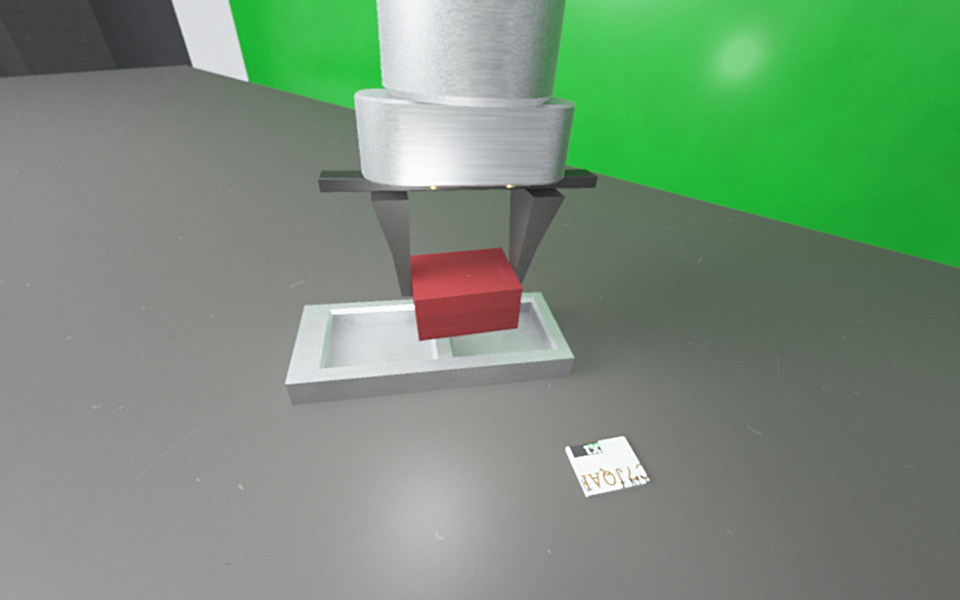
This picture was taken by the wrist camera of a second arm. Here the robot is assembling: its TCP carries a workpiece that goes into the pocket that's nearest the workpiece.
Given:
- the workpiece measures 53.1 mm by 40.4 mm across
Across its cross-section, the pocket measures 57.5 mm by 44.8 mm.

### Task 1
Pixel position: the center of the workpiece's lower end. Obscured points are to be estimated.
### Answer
(462, 310)
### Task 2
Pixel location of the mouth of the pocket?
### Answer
(497, 324)
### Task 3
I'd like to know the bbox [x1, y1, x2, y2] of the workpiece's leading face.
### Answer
[412, 285, 517, 341]
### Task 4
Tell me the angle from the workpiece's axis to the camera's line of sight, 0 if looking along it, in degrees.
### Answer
50°
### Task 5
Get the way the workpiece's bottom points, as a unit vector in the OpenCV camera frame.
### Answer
[-0.03, 0.79, 0.61]
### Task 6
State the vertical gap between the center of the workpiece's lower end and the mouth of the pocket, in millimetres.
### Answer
17.1 mm
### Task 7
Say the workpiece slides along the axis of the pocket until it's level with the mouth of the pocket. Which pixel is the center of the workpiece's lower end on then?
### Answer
(461, 333)
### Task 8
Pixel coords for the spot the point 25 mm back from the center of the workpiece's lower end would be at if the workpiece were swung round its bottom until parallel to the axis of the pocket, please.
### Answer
(464, 274)
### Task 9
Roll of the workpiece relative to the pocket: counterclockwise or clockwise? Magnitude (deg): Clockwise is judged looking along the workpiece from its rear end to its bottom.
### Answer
Counterclockwise, 2°
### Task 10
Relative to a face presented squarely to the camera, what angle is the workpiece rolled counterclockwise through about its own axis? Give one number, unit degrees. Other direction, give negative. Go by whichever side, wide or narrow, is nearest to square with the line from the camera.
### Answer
11
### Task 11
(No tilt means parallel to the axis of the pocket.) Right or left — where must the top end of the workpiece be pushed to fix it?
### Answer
It must be pushed to the right.
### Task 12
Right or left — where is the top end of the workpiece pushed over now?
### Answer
It is pushed over to the left.
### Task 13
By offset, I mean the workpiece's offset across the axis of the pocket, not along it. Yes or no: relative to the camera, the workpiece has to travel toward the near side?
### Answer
No
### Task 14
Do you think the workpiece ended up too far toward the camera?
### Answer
Yes
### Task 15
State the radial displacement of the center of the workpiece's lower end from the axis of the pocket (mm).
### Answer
23.8 mm
